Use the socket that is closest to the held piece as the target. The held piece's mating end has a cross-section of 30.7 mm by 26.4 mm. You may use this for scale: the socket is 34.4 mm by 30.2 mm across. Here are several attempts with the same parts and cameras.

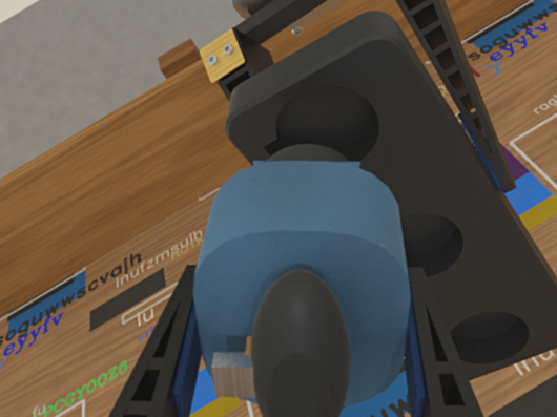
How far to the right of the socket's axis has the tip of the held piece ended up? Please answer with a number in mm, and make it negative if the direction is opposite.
-5.6
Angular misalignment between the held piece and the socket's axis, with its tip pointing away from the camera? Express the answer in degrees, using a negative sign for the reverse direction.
1
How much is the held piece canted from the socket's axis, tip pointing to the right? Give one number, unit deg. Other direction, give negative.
2
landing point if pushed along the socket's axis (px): [308, 122]

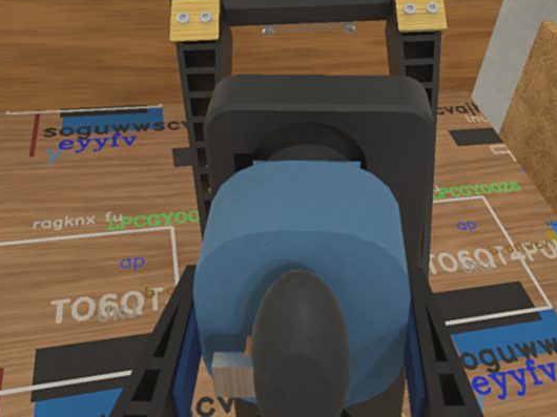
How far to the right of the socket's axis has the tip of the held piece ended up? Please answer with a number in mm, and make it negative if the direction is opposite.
0.0
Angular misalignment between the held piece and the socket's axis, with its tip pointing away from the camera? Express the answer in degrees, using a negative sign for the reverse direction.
0
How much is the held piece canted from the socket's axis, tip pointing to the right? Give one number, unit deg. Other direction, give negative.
0
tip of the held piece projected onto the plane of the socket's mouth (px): [309, 170]

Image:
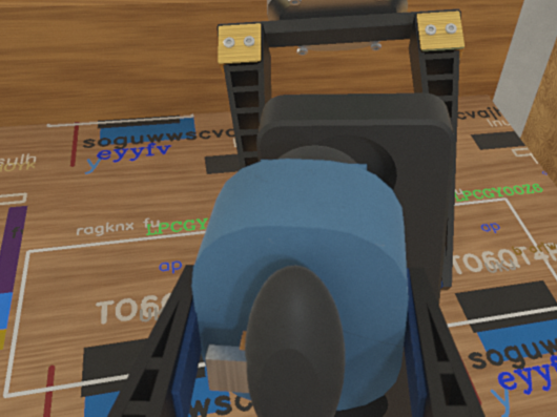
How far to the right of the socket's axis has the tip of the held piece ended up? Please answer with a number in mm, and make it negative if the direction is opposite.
-8.1
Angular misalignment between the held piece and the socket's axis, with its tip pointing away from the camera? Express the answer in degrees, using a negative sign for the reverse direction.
1
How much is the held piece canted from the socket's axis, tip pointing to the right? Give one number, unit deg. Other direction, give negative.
2
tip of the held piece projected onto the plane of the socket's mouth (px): [320, 127]

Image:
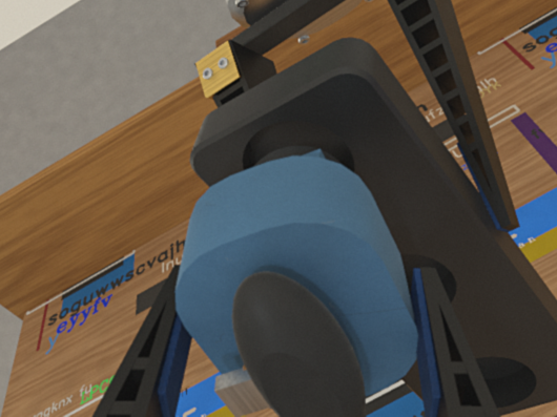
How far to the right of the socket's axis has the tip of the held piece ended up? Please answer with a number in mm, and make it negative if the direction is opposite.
0.9
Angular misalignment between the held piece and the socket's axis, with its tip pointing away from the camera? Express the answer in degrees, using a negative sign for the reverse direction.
5
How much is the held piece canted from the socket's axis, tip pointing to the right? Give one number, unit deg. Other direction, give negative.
-6
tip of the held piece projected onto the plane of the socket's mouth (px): [302, 161]

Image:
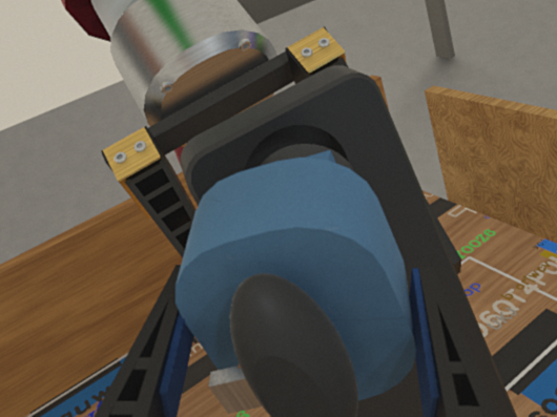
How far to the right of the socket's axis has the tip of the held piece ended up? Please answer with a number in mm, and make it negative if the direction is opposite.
-1.2
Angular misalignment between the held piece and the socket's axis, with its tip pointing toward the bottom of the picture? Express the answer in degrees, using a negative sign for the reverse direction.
-20
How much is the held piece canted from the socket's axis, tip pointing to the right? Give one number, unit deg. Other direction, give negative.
17
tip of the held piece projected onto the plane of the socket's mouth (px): [293, 170]
